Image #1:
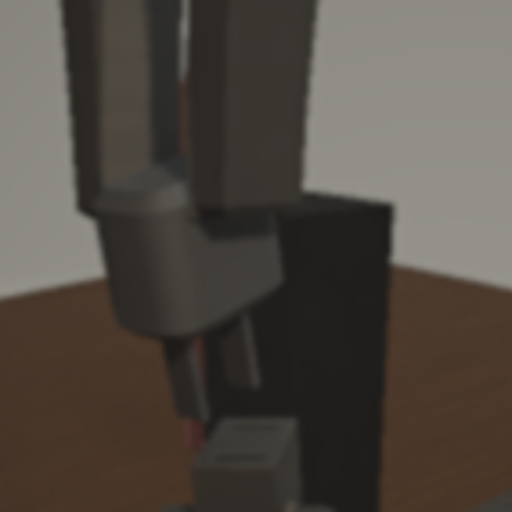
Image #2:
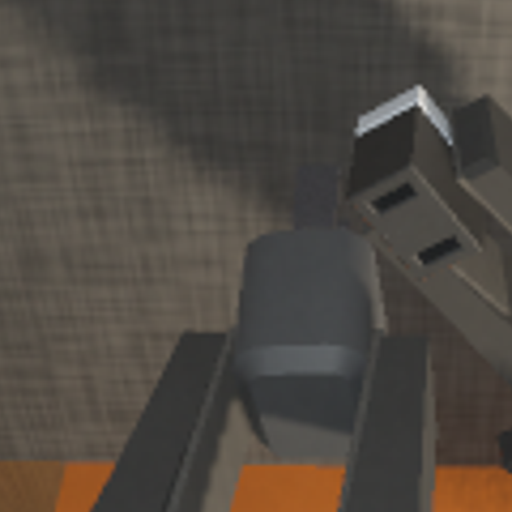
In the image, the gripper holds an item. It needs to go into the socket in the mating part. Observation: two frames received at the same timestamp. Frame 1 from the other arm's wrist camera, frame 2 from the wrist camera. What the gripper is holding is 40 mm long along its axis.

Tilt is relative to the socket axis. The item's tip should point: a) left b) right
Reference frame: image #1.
a
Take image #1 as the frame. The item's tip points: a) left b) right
b
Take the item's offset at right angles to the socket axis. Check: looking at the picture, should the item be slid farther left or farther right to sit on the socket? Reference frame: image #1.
Farther right
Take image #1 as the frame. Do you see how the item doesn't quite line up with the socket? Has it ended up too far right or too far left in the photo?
It's ended up too far left.
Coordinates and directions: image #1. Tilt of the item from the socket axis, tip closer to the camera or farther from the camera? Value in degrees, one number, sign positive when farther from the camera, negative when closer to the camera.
8
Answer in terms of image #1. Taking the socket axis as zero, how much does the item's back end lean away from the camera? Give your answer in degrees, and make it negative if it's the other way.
-8
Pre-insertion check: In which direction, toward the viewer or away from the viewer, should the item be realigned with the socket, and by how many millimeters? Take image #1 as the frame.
Toward the viewer, 15.1 mm
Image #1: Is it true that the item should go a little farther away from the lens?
No
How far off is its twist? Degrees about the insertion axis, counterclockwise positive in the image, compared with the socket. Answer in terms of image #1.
-31
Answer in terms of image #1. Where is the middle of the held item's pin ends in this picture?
(219, 402)
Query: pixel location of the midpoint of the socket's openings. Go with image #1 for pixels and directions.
(246, 439)
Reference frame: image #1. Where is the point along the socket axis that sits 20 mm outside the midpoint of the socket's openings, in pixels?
(238, 313)
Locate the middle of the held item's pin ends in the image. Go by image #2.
(324, 194)
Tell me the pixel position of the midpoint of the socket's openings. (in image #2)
(415, 226)
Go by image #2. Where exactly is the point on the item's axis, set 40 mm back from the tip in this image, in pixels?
(309, 416)
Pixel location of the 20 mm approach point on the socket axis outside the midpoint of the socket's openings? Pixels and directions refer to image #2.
(408, 313)
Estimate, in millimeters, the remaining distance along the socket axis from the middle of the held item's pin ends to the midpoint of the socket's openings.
1.4 mm
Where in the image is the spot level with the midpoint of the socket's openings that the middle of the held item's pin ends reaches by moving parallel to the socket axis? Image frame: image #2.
(325, 189)
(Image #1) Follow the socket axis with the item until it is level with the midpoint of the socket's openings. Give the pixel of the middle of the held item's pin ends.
(219, 409)
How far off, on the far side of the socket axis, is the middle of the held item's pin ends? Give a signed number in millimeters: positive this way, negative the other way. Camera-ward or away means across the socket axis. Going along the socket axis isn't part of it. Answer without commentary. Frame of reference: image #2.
-5.1
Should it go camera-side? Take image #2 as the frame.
No.
